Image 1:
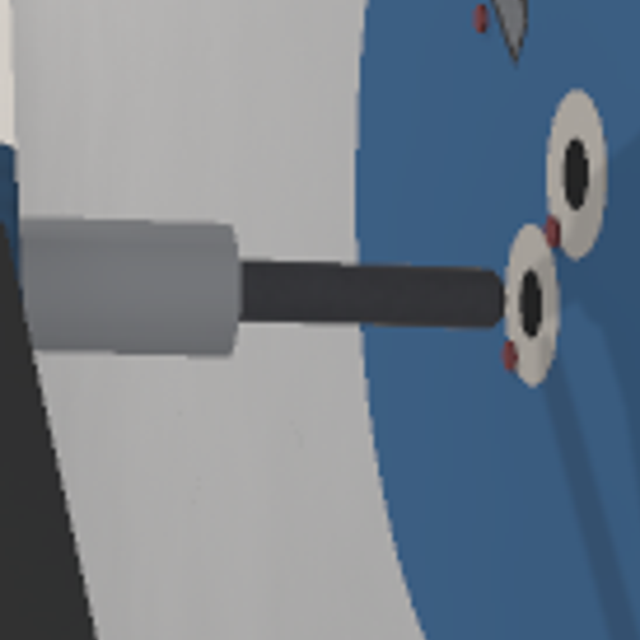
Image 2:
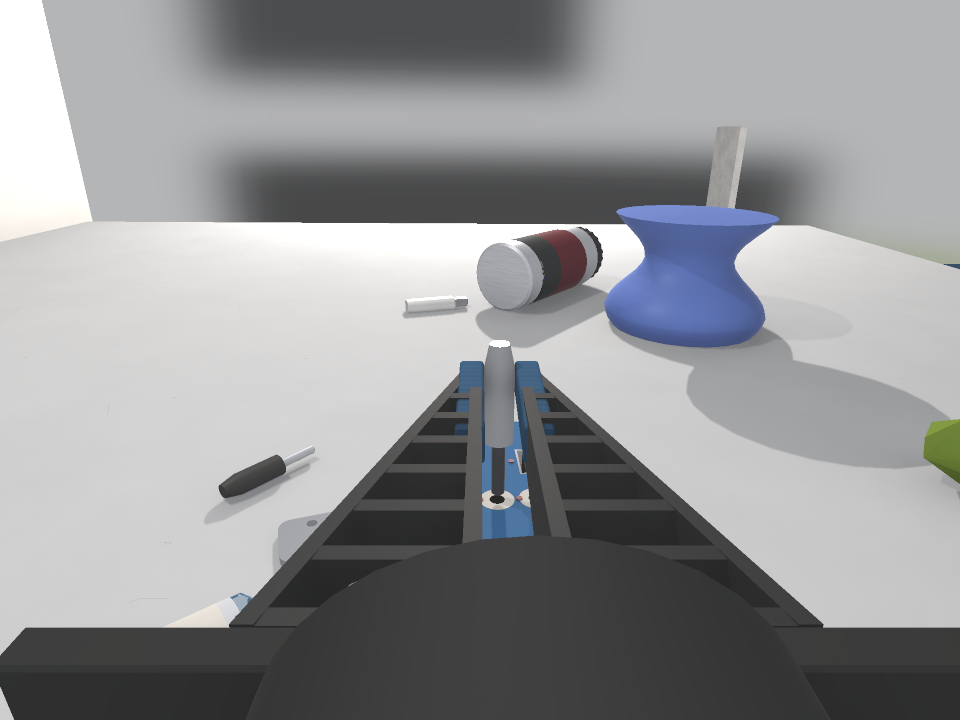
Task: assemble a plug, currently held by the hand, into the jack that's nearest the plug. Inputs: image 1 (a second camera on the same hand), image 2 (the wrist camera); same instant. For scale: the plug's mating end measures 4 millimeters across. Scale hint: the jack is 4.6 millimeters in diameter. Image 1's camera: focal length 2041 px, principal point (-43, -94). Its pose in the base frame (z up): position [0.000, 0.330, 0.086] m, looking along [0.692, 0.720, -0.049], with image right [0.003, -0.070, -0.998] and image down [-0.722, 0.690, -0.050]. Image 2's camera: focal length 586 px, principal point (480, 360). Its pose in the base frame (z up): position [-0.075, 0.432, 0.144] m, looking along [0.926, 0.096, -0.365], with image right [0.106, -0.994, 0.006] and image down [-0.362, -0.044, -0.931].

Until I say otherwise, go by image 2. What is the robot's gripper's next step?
It's lined up and straight, so slide it straight in.

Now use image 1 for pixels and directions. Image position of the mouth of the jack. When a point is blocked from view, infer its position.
(531, 304)

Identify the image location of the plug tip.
(499, 298)

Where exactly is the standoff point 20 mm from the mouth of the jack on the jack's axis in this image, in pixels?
(230, 291)

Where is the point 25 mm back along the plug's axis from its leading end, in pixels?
(121, 286)

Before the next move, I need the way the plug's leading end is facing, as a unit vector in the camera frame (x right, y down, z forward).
[1.00, 0.04, 0.05]

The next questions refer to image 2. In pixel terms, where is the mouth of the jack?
(497, 499)

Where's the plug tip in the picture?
(497, 493)

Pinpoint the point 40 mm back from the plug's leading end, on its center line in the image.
(499, 370)

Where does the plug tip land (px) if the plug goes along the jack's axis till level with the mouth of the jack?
(497, 499)

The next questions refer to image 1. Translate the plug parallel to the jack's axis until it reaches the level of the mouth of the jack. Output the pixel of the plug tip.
(531, 300)
